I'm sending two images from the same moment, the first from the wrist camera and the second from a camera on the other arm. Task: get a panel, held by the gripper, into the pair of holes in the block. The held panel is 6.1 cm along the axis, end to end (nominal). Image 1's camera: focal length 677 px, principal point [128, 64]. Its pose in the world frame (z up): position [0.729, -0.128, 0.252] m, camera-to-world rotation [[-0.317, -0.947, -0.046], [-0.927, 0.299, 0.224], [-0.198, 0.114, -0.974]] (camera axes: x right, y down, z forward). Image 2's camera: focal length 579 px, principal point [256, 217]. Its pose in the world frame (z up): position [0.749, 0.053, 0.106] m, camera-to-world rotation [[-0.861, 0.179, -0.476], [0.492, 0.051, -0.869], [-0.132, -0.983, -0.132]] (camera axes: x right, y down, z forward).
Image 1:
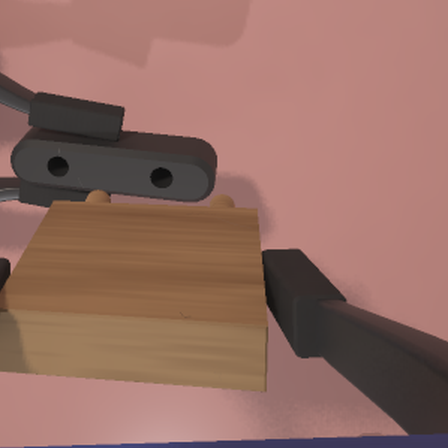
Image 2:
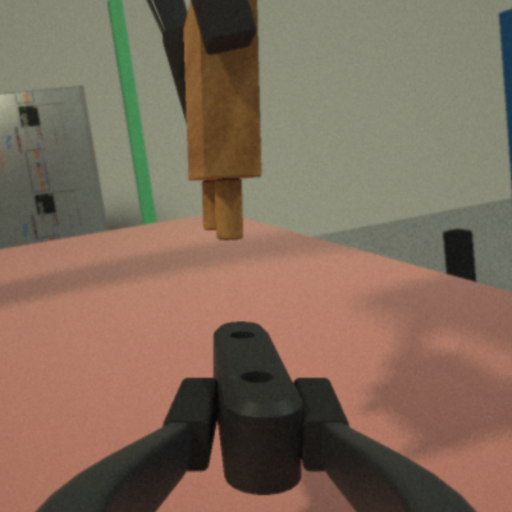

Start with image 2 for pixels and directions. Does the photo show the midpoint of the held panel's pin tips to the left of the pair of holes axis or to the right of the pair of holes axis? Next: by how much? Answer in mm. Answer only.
7.2 mm left
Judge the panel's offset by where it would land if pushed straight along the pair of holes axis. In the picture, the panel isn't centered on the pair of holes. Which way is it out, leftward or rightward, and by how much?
Leftward, 7.2 mm
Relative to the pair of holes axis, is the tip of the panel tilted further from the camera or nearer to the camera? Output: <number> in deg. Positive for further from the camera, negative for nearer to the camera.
-1.3
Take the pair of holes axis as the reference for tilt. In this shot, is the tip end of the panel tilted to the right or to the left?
It's tilted to the right.
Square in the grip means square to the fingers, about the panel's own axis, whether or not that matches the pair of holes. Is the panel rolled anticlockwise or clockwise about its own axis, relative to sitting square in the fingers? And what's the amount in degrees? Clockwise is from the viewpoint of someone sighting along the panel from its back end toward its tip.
0.3° clockwise
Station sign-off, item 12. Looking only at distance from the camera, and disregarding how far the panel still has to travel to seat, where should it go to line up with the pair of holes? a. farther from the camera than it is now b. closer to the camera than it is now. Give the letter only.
b
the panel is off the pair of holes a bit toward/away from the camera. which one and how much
away, 18.2 mm
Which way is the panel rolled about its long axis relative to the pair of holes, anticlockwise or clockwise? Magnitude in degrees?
4.1° anticlockwise
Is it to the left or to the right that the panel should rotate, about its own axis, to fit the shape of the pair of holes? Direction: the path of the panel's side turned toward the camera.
left
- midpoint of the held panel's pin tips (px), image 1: [159, 202]
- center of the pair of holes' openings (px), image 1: [109, 172]
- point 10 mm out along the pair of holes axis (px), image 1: [102, 186]
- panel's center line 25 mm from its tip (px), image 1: [149, 250]
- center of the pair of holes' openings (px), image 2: [248, 353]
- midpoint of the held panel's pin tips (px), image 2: [221, 234]
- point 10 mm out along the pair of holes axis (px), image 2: [249, 312]
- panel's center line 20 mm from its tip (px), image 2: [219, 159]
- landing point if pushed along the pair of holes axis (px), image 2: [220, 332]
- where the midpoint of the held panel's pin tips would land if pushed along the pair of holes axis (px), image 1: [171, 161]
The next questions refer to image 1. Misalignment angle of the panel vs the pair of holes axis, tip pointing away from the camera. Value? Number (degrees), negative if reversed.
2.2
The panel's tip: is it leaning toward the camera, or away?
away
